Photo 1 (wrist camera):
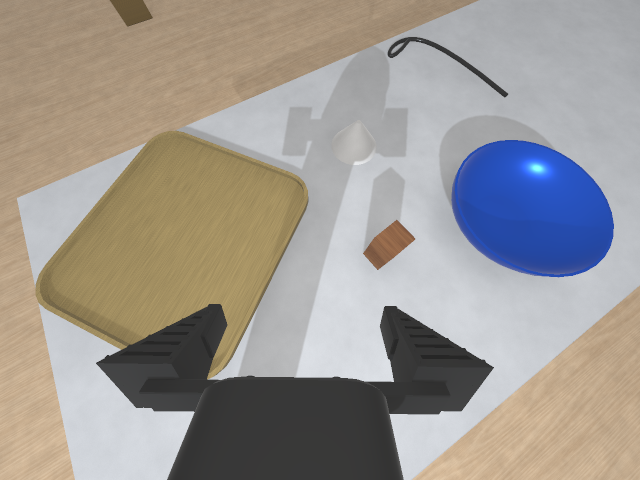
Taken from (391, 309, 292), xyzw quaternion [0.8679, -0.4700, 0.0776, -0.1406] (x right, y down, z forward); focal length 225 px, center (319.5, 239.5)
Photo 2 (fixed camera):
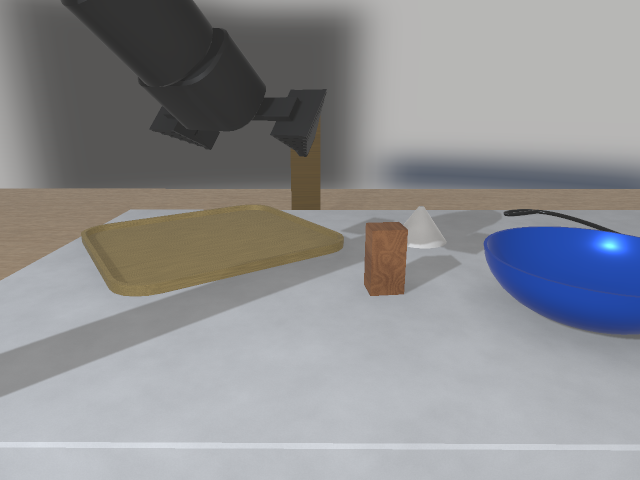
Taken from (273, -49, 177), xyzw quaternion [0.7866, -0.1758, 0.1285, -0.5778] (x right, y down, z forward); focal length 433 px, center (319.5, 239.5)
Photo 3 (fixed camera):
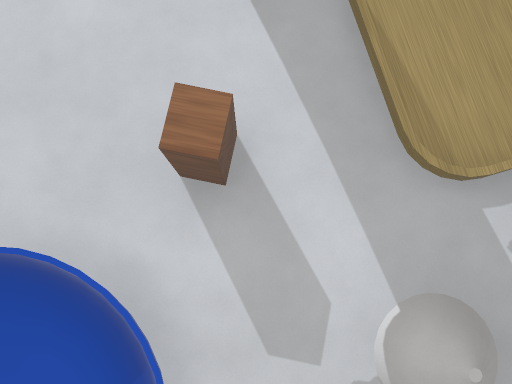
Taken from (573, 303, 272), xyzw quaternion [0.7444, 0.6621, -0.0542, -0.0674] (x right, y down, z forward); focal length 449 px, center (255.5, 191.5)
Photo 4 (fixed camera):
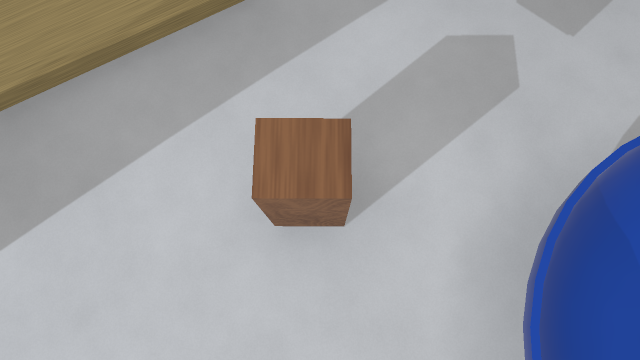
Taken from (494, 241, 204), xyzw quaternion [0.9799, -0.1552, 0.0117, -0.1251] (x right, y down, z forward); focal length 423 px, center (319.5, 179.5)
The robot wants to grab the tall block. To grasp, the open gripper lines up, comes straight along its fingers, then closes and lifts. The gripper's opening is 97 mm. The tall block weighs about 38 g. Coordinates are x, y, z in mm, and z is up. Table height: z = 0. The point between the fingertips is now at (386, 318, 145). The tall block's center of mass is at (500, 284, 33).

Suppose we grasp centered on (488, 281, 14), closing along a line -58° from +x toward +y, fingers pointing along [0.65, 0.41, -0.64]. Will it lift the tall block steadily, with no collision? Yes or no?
No
